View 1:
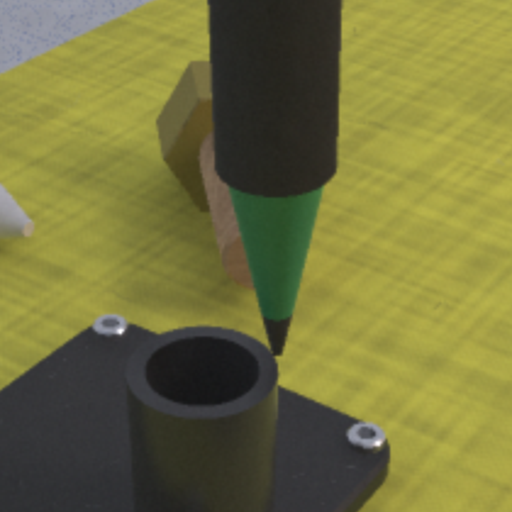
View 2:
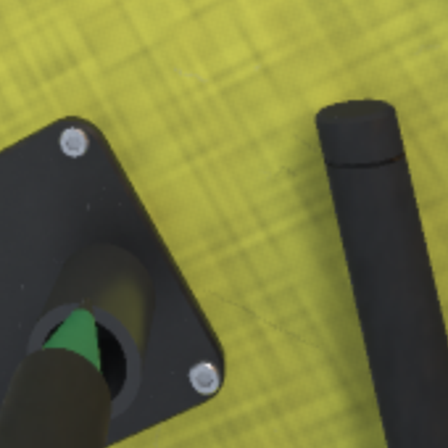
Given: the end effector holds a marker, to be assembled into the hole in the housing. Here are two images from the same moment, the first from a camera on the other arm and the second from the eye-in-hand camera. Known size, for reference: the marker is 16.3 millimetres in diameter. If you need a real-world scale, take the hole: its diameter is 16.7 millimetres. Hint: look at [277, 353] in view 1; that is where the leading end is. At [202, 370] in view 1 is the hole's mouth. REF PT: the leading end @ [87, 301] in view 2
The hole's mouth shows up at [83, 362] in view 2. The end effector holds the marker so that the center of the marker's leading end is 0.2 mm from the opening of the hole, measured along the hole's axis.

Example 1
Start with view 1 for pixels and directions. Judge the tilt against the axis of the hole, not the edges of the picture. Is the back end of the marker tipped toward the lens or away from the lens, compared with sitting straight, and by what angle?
Toward the lens, 2°
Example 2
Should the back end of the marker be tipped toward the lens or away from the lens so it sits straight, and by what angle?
Away from the lens, 2°
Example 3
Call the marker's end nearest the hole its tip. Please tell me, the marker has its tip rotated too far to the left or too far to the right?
Too far to the right.
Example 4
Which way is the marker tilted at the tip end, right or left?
Right
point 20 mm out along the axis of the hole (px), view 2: [64, 421]
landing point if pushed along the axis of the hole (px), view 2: [87, 301]
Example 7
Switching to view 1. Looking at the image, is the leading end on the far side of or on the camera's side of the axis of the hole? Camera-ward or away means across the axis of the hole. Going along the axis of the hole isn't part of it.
far side
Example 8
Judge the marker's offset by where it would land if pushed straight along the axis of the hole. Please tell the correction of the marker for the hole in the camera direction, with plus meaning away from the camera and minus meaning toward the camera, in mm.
-4.1 mm
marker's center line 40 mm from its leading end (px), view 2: [51, 430]
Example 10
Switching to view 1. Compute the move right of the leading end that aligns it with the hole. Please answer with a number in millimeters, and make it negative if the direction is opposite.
-10.9
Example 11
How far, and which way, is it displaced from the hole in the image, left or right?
10.9 mm right
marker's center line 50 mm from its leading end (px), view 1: [275, 36]
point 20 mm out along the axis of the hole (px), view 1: [200, 253]
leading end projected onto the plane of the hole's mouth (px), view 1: [277, 354]
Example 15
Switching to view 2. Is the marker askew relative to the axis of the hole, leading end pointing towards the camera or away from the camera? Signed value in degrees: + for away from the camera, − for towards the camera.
-2
